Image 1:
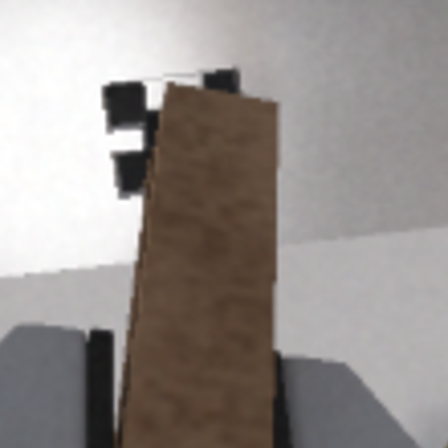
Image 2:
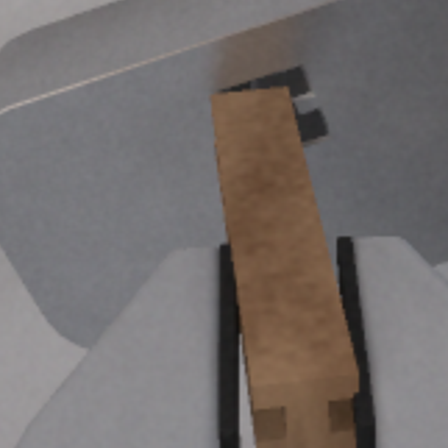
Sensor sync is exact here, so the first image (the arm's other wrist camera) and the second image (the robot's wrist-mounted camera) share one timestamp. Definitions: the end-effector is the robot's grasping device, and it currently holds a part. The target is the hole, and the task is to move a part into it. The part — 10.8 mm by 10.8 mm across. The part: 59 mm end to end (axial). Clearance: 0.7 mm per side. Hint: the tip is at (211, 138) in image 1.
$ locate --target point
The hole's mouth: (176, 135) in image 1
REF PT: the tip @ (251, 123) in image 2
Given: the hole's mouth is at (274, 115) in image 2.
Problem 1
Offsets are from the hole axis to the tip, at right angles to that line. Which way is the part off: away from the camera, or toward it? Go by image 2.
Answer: away
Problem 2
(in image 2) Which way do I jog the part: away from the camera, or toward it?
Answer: toward
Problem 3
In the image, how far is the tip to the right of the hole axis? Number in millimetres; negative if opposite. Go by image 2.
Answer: -3.2
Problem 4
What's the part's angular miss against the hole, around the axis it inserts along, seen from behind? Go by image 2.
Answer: 17 degrees clockwise
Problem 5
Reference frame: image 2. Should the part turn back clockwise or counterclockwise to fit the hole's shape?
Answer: counterclockwise
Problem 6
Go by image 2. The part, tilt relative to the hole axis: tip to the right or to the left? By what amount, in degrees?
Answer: left, 5°
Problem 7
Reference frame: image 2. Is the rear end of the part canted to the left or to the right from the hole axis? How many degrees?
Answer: right, 5°
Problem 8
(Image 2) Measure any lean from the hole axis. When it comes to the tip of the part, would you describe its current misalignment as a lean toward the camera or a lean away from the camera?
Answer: Away
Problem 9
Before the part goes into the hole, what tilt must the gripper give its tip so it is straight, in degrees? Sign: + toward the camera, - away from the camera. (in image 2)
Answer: +2°
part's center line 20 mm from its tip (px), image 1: (202, 263)
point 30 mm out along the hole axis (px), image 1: (189, 326)
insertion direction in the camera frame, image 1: [-0.05, -0.55, 0.83]
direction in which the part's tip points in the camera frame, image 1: [0.04, -0.57, 0.82]
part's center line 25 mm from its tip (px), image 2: (270, 225)
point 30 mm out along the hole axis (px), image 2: (281, 248)
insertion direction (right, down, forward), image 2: [-0.05, -0.55, 0.83]
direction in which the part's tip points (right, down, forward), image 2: [-0.13, -0.52, 0.84]
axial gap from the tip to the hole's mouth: 0.8 mm
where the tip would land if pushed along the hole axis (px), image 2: (251, 120)
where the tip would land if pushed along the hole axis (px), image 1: (211, 134)
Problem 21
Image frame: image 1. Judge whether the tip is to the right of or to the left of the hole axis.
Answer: right
